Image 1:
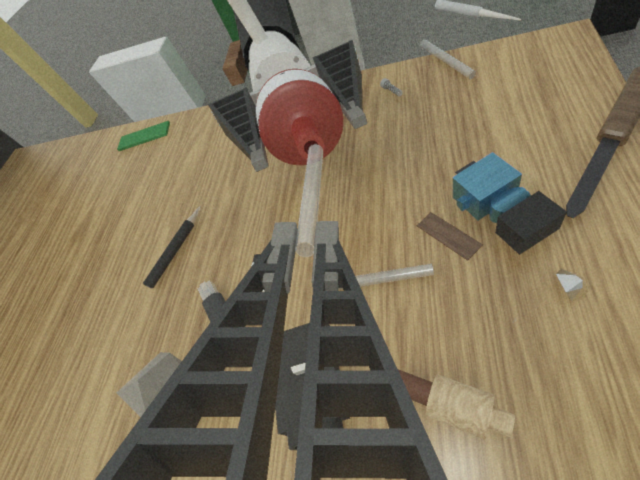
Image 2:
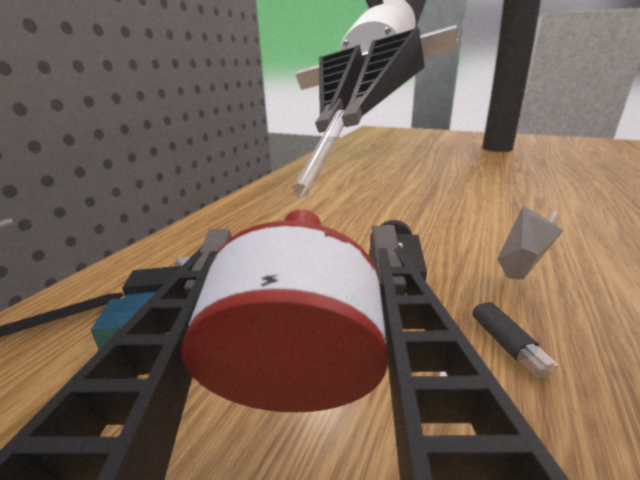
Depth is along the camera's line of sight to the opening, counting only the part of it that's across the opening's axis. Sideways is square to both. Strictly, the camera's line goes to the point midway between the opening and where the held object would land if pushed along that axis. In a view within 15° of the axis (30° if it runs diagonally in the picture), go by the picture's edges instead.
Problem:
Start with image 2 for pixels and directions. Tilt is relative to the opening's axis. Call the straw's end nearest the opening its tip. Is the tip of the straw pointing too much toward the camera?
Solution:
No
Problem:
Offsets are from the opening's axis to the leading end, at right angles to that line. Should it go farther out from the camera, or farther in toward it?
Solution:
Farther out from the camera, 5 mm.
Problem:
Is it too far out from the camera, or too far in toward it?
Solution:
Too far in toward the camera, 5 mm.
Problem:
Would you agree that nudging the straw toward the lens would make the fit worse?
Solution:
Yes
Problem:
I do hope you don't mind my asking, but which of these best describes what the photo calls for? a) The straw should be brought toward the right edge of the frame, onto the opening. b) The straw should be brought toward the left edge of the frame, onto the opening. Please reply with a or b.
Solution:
a
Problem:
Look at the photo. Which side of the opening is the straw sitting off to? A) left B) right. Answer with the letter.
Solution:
A
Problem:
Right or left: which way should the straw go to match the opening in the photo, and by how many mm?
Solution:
Right, 3 mm
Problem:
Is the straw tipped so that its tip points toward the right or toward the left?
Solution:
Its tip points toward the left.
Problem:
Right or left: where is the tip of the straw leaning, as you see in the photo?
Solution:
left
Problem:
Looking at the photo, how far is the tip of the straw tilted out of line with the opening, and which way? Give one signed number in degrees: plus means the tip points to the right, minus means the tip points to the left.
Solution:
-13°
